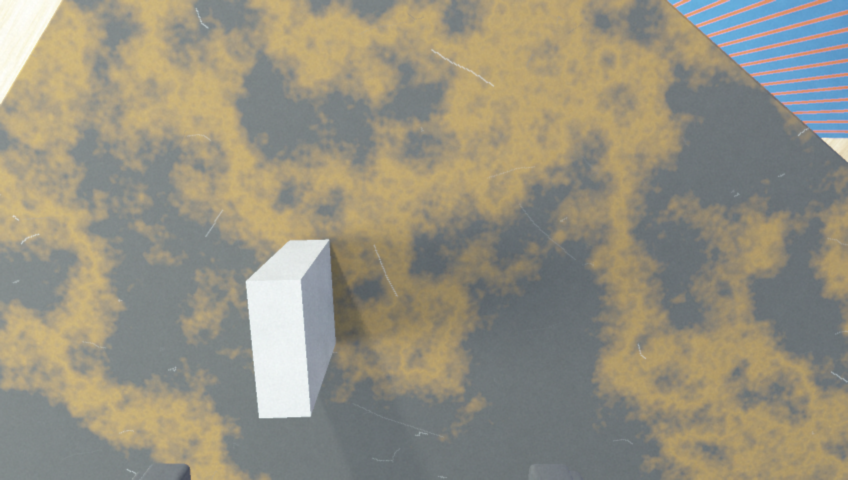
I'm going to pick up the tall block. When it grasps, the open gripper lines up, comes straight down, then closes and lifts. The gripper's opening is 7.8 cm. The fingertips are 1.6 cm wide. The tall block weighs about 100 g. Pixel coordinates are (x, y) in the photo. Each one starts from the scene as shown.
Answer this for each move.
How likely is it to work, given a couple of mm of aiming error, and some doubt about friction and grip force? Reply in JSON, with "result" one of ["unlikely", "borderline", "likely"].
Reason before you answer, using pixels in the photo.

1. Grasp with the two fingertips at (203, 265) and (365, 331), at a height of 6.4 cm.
Way in: clear.
The fingers overlap it by 1.7 cm from their tips.
Width at the pads: 3.2 cm
Once gripped, the pads press on it head-on.
Weight: about 100 g
Center of mass: (298, 317), 1.8 cm horizontally from the middle of where it's gripped
The pads can hold that.
Answer: {"result": "likely"}

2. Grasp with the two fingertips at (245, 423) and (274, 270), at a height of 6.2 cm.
Way in: a finger hits the tall block at (285, 283).
Answer: {"result": "unlikely"}

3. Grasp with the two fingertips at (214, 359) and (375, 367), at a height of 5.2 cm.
Way in: clear.
The fingers overlap it by 2.8 cm from their tips.
Width at the pads: 2.3 cm
Once gripped, the pads press on it head-on.
Weight: about 100 g
Center of mass: (298, 317), 1.9 cm horizontally from the middle of where it's gripped
The pads can hold that.
Answer: {"result": "likely"}

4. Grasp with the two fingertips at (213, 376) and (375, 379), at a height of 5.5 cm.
Way in: clear.
The fingers overlap it by 2.5 cm from their tips.
Width at the pads: 2.2 cm
Once gripped, the pads press on it head-on.
Weight: about 100 g
Center of mass: (298, 317), 2.7 cm horizontally from the middle of where it's gripped
The pads can hold that.
Answer: {"result": "likely"}

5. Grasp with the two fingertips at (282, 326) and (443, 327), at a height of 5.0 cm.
Way in: a finger hits the tall block at (251, 331).
Answer: {"result": "unlikely"}

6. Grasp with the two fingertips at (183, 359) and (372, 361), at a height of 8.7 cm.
Way in: clear.
Between the pads: nothing. They close 0.6 cm short of it.
Answer: {"result": "unlikely"}
